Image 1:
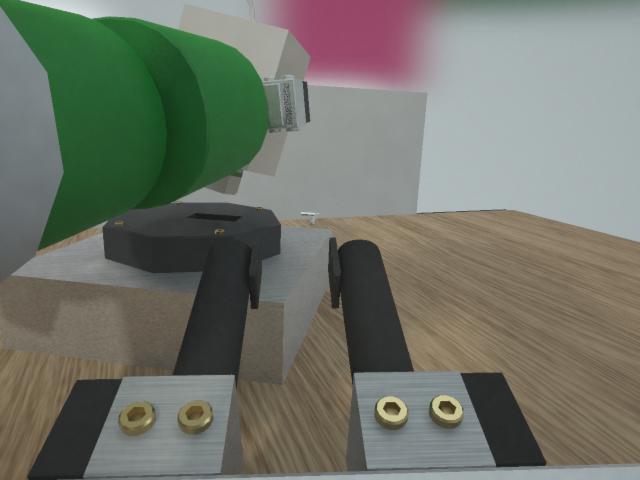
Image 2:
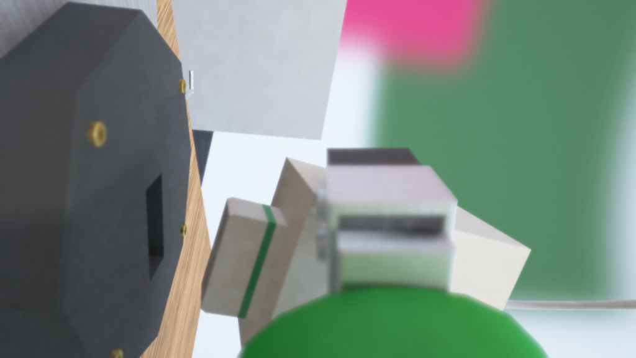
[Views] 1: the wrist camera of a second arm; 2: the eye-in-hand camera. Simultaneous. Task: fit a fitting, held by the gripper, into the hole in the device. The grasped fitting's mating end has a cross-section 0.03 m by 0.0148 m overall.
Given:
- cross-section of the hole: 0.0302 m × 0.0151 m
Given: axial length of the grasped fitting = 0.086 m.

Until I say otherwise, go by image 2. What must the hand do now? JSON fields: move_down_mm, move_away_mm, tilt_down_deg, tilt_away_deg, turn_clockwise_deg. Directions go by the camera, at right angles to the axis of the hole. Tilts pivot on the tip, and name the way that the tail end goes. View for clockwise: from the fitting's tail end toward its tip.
{"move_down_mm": -6.3, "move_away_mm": 9.6, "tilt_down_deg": -8, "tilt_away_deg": -15, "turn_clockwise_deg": -6}
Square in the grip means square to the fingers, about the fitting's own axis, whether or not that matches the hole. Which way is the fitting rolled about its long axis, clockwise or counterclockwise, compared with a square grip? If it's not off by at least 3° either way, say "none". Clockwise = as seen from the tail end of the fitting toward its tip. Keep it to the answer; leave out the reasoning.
clockwise
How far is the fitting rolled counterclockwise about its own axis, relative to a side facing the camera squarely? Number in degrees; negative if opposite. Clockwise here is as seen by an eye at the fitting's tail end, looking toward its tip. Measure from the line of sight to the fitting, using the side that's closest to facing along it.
25
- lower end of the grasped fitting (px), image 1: [207, 186]
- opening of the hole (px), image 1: [214, 217]
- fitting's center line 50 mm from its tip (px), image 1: [232, 98]
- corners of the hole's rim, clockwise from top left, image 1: [184, 217], [196, 213], [243, 216], [234, 221]
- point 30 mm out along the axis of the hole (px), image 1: [213, 166]
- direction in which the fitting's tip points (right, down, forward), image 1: [-0.30, 0.94, 0.13]
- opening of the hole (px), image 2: [155, 226]
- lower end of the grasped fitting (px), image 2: [214, 251]
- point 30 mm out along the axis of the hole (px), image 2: [254, 232]
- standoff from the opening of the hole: 20 mm
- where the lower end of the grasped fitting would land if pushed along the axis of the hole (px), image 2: [143, 247]
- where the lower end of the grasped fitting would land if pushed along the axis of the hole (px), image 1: [207, 221]
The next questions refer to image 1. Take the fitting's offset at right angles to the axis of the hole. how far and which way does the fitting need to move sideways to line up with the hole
4 mm right
